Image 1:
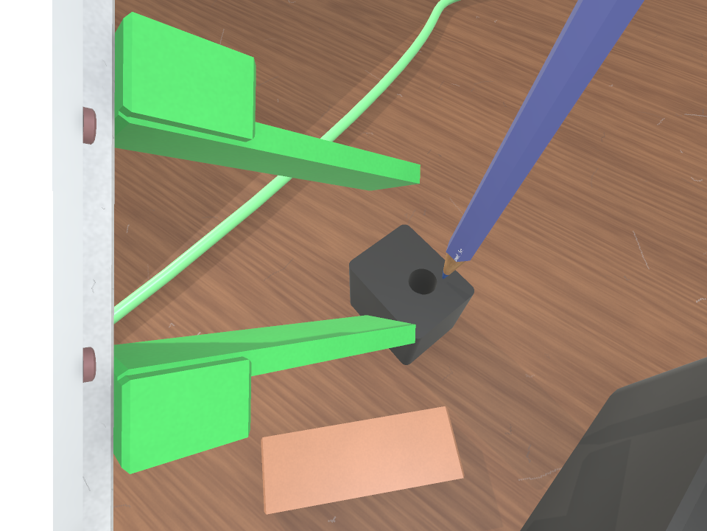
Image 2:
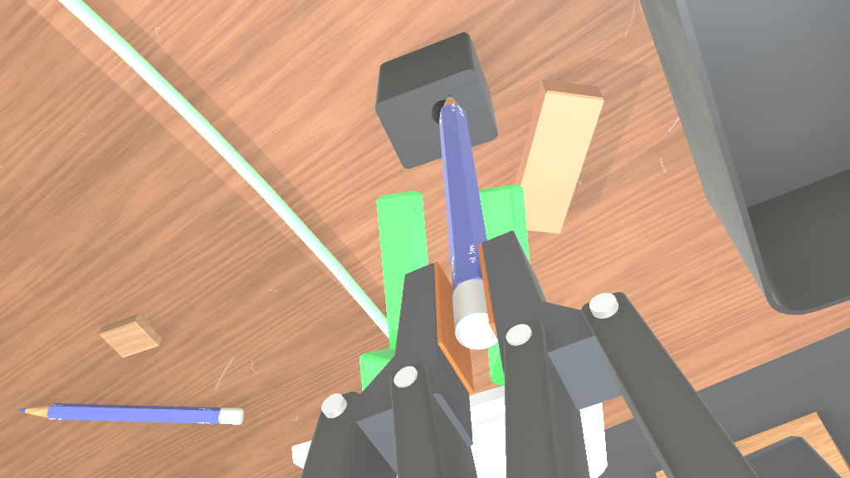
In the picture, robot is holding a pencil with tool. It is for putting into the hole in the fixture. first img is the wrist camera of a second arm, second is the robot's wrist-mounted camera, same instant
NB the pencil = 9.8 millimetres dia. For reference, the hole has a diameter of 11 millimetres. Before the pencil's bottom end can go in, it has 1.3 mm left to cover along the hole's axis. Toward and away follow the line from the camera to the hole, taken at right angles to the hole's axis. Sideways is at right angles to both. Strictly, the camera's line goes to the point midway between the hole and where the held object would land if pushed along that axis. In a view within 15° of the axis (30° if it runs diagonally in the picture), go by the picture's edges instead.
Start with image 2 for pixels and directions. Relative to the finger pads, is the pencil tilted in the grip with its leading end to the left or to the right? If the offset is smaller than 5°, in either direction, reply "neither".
neither
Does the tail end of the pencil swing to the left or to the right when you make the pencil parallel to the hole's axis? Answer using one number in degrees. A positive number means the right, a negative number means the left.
-1
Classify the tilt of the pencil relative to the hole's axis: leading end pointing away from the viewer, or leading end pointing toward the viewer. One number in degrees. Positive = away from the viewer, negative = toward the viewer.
5
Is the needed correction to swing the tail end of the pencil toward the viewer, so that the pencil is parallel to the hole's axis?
No
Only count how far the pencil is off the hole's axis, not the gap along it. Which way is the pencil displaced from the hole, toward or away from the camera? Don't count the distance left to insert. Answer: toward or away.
toward
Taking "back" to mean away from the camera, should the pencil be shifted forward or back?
back
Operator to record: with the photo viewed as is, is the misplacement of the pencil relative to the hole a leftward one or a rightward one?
Rightward
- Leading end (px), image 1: [443, 277]
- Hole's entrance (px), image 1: [422, 281]
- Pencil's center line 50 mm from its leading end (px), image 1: [494, 192]
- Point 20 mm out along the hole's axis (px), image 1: [431, 255]
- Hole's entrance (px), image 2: [445, 112]
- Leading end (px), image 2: [449, 95]
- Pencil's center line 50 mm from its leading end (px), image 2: [456, 152]
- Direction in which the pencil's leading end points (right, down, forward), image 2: [-0.01, -0.54, 0.84]
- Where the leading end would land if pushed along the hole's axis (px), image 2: [449, 94]
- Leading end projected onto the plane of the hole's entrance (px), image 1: [442, 279]
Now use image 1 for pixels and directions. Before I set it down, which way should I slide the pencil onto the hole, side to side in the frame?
Left
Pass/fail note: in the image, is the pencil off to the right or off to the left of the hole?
Off to the right
